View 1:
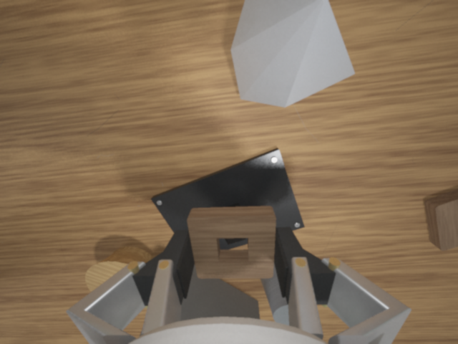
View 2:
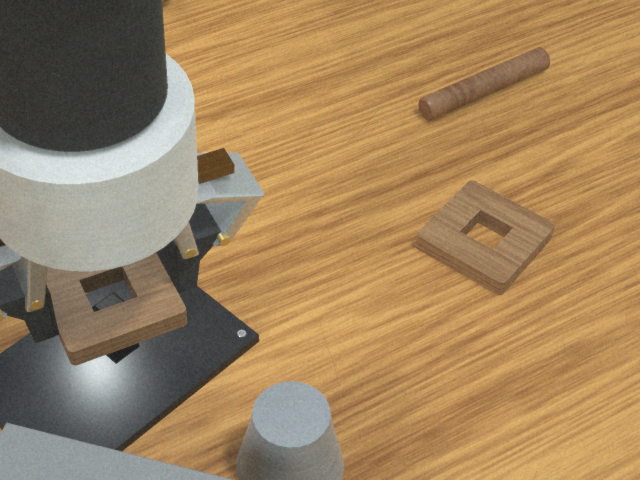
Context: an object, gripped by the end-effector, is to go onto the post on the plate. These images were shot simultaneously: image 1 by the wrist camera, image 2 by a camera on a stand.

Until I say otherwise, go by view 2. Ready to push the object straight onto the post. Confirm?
No. Turn the object 20 degrees anticlockwise, as seen from its back end. Then slide it straight on.
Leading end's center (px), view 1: (233,238)
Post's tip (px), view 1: (233,237)
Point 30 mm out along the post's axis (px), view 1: (232,280)
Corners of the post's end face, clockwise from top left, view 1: (223,234), (236,230), (242,240), (229,244)
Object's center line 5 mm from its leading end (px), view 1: (233,244)
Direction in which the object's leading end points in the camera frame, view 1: [0.04, -0.39, 0.92]
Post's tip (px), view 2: (111,305)
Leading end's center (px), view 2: (110,302)
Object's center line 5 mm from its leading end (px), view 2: (109,295)
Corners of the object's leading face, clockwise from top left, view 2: (34,281), (145,243), (189,324), (72,367)
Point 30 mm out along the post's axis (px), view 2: (102,258)
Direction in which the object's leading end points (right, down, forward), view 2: [-0.03, 0.68, 0.74]
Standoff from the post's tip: 1.7 mm
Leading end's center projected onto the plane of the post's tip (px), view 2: (111,305)
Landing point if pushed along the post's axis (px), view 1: (233,237)
